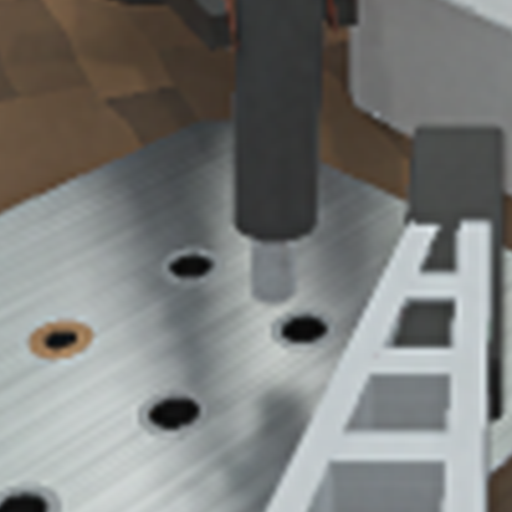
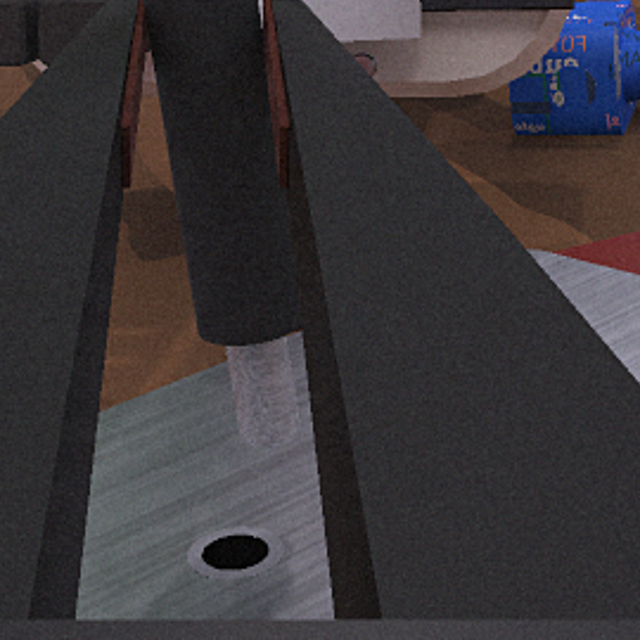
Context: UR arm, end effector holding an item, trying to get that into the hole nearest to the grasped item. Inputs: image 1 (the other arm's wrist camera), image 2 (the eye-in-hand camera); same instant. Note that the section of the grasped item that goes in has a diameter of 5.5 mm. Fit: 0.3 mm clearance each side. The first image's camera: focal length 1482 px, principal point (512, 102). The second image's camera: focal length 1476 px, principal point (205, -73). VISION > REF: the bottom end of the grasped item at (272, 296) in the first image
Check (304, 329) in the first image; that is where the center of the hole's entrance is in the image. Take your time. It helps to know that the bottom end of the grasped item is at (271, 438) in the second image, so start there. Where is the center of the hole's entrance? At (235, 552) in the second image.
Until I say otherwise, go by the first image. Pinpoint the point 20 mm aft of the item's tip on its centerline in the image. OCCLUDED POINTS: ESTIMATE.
(276, 155)

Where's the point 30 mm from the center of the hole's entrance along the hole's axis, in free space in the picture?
(298, 126)

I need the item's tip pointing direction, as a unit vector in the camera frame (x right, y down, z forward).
[-0.09, 0.89, 0.45]

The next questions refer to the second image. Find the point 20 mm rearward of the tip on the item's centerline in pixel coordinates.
(237, 226)

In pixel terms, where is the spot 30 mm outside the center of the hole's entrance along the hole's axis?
(200, 224)

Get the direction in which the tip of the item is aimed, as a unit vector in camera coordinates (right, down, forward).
[0.16, 0.98, 0.11]

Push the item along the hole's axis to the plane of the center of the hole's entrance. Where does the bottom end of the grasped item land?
(280, 526)

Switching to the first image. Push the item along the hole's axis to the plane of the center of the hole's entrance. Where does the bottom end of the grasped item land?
(275, 351)

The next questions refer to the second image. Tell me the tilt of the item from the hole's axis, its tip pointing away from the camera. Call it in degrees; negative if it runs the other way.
+0.4

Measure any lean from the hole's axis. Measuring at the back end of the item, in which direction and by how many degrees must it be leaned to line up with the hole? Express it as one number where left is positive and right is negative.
-3.2°

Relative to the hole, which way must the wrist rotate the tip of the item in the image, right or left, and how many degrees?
Left, 3.2 degrees

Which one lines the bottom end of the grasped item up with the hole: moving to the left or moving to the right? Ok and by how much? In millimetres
4.3 mm left

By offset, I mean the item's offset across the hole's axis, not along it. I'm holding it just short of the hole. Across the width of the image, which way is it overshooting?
To the right.

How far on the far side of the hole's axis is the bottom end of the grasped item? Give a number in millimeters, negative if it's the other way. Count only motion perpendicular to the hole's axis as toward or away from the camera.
+3.6

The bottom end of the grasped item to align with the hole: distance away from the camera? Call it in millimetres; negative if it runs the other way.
-3.6
